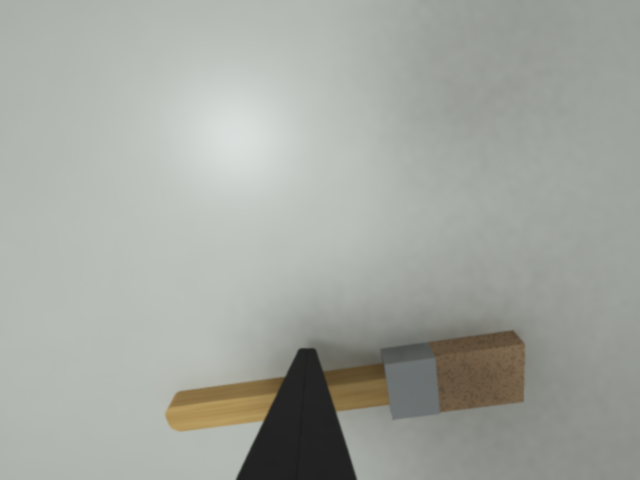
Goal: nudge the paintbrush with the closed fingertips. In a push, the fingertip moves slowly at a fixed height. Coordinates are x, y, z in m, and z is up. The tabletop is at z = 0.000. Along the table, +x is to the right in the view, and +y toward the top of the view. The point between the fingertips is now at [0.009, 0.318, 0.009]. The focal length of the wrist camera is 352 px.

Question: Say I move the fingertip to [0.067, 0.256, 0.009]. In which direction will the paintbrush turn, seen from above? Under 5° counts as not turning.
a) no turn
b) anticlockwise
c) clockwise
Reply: b

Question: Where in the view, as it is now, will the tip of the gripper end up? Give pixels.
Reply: [408, 440]

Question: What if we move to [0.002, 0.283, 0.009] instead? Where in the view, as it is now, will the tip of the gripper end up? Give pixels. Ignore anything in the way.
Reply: [295, 403]
